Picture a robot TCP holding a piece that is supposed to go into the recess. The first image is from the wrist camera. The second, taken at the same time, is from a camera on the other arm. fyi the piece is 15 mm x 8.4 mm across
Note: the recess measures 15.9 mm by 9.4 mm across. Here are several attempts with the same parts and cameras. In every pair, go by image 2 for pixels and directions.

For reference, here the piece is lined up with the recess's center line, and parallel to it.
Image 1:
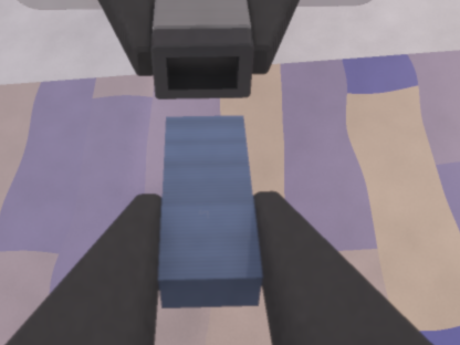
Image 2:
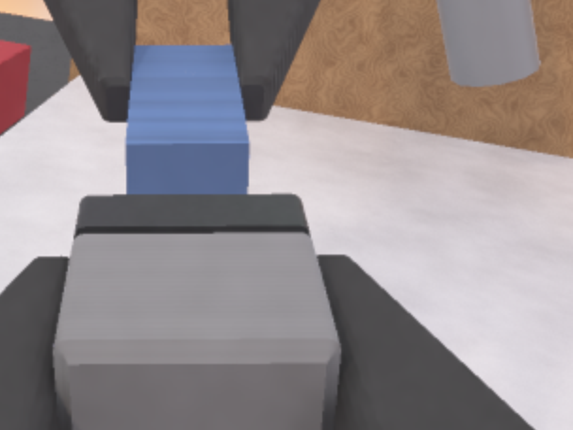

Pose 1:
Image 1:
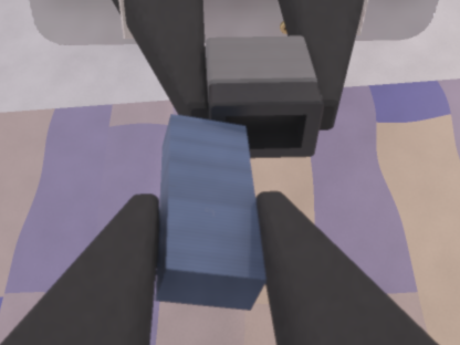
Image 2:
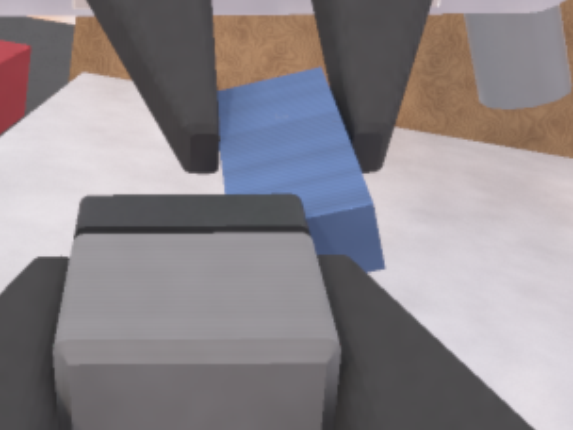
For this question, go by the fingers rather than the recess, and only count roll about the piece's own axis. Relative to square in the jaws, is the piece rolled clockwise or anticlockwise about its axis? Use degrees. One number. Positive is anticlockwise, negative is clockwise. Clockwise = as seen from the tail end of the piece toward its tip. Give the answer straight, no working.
-14
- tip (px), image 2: (308, 252)
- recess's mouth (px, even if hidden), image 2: (190, 258)

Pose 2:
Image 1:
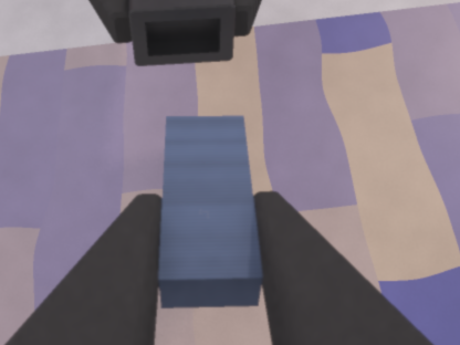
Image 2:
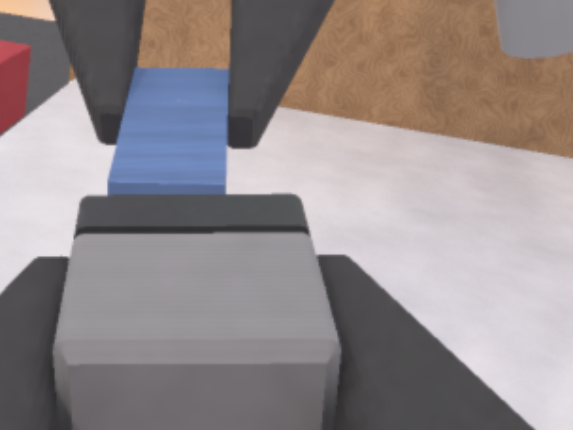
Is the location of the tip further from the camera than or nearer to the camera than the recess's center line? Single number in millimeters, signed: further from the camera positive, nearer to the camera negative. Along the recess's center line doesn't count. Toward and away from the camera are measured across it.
+6.9
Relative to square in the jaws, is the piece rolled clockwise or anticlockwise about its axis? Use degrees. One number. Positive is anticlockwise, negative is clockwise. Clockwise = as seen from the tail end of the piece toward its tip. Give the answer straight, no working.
-1
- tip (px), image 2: (166, 211)
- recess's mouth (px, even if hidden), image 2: (190, 258)

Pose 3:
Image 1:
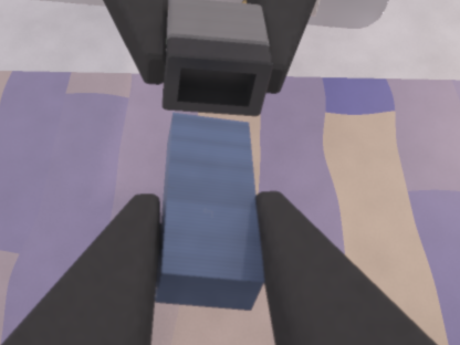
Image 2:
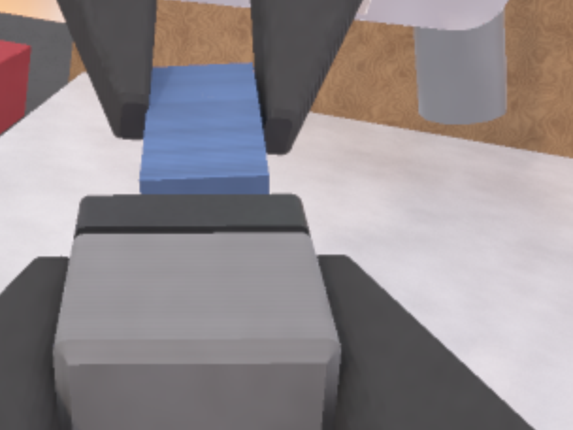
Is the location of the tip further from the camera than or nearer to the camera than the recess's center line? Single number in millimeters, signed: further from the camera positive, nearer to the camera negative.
+1.5
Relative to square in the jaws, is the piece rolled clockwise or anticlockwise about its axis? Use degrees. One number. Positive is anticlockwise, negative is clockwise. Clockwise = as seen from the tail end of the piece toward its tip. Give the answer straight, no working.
-10
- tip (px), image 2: (205, 209)
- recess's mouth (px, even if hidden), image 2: (190, 258)

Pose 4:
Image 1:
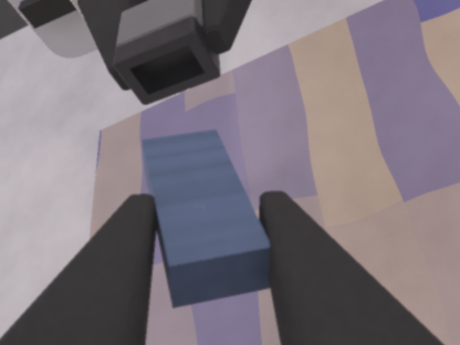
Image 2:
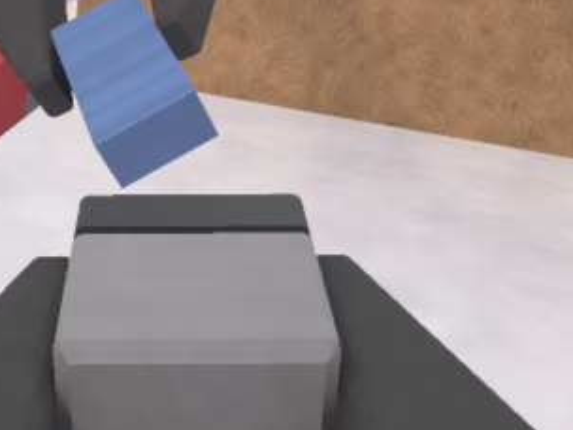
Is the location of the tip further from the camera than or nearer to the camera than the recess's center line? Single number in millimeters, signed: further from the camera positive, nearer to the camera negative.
+0.3
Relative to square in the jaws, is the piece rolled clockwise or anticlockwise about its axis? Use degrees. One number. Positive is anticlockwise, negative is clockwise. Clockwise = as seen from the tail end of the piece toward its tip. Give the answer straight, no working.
+1
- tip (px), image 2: (157, 140)
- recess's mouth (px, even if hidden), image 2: (190, 258)
